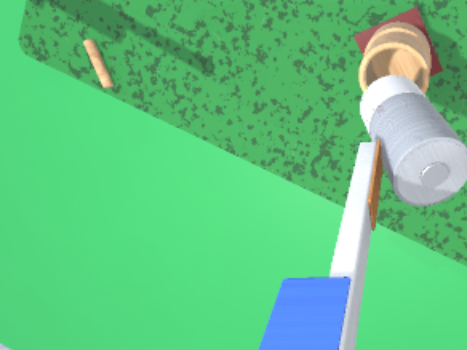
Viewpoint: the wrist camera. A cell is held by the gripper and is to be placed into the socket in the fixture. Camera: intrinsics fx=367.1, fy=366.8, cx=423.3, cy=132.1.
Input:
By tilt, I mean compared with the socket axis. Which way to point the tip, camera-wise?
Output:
Away from the camera.
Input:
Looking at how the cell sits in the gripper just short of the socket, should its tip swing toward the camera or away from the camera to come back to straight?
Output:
Its tip should swing 2° away from the camera.
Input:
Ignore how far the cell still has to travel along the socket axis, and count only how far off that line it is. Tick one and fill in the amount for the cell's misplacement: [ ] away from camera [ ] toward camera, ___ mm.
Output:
Away from camera, 5.8 mm
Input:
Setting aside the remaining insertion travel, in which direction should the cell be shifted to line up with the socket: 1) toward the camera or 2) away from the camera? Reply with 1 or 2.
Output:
1
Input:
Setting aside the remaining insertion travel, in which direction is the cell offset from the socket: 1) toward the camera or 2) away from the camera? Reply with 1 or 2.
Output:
2
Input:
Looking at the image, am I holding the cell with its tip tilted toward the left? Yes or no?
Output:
Yes
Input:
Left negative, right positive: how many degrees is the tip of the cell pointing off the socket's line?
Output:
-20°
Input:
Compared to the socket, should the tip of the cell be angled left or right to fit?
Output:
Right.
